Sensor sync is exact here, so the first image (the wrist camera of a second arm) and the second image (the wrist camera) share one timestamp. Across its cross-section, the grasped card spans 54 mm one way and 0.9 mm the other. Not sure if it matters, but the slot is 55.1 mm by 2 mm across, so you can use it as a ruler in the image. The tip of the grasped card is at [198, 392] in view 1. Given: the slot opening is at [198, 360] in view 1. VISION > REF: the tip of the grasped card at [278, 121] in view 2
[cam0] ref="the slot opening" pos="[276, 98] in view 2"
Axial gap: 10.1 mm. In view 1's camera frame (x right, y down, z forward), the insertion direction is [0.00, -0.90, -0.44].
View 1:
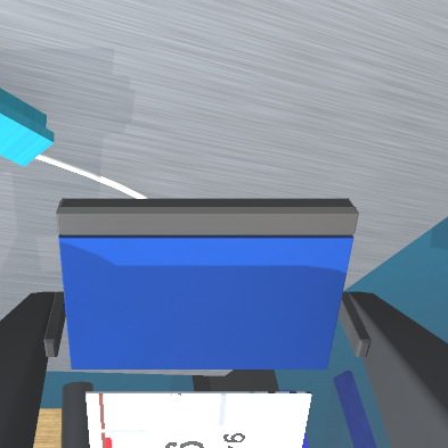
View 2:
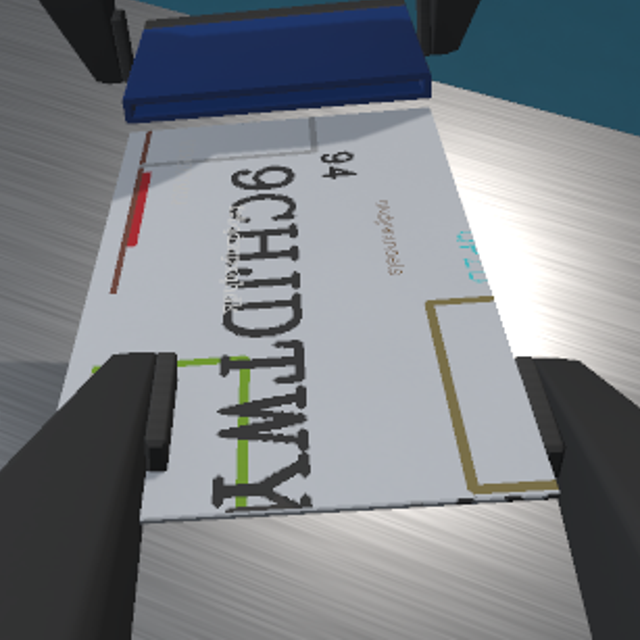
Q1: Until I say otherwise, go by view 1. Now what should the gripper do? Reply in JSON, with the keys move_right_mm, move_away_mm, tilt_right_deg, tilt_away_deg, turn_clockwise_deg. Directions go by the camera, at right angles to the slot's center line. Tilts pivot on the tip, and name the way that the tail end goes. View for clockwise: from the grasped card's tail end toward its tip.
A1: {"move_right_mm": -0.4, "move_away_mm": 0.3, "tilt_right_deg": 0, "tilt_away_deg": 0, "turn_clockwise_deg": 0}
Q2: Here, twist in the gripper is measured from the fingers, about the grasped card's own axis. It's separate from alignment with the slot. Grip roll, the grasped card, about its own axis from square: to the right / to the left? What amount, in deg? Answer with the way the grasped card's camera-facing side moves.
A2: Left, 6.2 deg
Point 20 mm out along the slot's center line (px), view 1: [195, 419]
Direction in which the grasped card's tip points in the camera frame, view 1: [0.00, -0.90, -0.44]
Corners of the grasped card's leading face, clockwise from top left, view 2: [137, 131], [421, 107], [421, 111], [138, 135]
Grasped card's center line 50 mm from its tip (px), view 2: [283, 293]
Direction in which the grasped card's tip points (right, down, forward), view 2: [0.01, -0.48, 0.88]
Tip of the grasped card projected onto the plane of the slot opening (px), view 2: [277, 97]
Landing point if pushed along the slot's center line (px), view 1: [200, 361]
